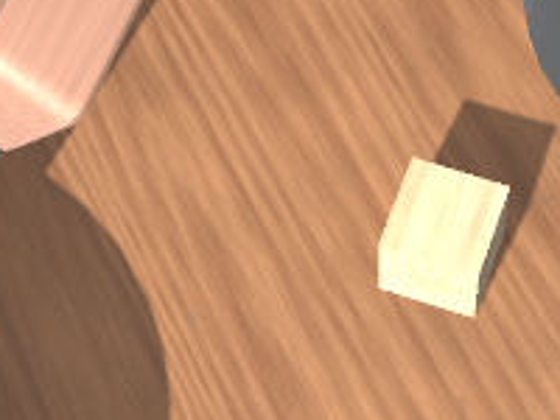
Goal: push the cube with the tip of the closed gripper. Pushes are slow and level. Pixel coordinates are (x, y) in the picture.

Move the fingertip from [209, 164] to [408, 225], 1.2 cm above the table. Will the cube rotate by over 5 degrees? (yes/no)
no
